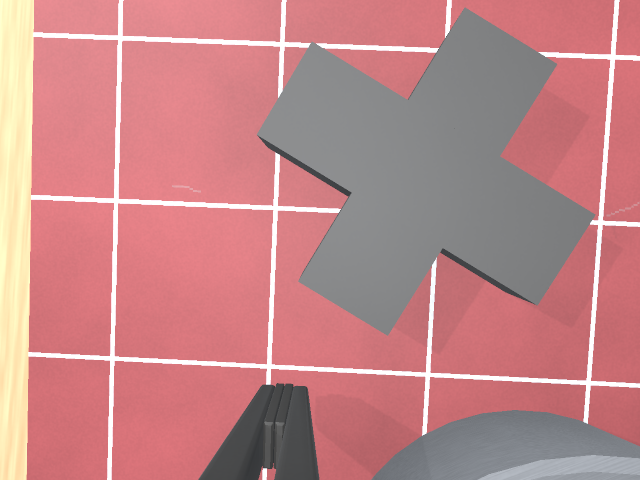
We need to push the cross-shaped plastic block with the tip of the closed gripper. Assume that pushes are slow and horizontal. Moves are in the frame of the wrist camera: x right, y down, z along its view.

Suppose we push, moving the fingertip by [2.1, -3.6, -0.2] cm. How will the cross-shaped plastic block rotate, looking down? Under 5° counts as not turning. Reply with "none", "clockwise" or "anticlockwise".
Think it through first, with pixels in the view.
The push goes from [284, 401] to [366, 265].
In the view, it goes mostly up.
The center of mass is at [417, 178]. Projected to the push's height, it's at [422, 176].
The push's line passes through the center of mass.
Pushing up, through the center of mass, slides it with almost no turn.
Answer: none
